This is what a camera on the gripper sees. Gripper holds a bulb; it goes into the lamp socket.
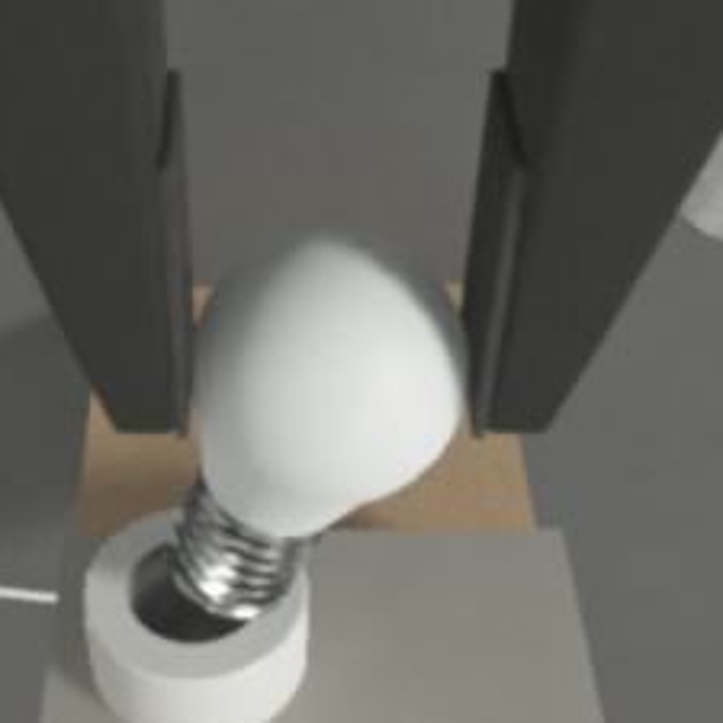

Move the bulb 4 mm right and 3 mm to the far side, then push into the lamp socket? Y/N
No. That move goes the wrong way. Tilt the bulb's tail end 19.2 degrees left, pivoting on its leading end. Move the bulb 4 mm left and 3 mm to the far side. Then slide it straight in.
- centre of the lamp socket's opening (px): (195, 588)
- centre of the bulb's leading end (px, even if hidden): (226, 567)
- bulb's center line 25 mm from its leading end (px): (294, 434)
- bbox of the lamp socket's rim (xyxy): [126, 536, 263, 643]
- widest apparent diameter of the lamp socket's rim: 137 px
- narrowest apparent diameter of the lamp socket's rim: 107 px
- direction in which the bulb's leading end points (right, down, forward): [-0.33, 0.67, 0.67]
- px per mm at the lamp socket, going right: 7.6
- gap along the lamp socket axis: 7 mm
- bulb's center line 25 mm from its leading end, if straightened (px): (222, 427)
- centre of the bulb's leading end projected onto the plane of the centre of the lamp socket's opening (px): (228, 601)
